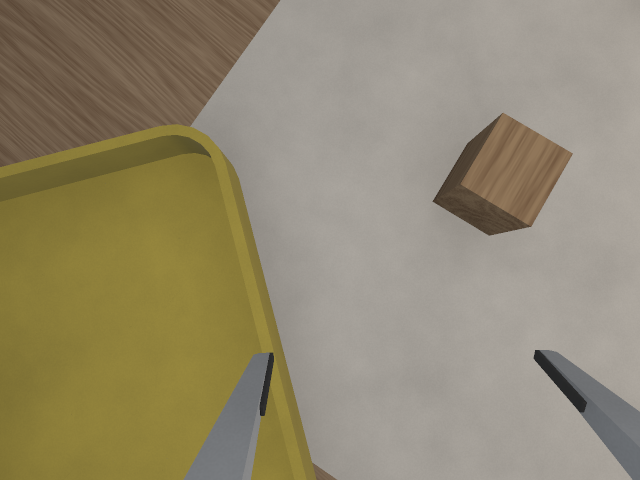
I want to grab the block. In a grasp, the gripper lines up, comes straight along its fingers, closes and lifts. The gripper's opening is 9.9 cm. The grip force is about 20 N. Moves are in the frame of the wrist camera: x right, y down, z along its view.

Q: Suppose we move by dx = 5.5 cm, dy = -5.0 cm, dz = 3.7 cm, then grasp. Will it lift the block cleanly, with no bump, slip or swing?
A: No.

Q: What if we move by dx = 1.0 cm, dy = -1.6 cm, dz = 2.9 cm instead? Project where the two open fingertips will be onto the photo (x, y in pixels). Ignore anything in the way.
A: [303, 301] and [518, 299]

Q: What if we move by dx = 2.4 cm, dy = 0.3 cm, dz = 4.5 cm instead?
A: [332, 333] and [529, 331]

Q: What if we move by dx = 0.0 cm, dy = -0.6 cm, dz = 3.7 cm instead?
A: [283, 320] and [488, 318]

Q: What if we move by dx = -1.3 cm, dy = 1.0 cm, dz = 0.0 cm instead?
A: [240, 383] and [500, 380]

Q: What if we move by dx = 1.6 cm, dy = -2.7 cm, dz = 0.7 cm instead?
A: [316, 282] and [563, 280]
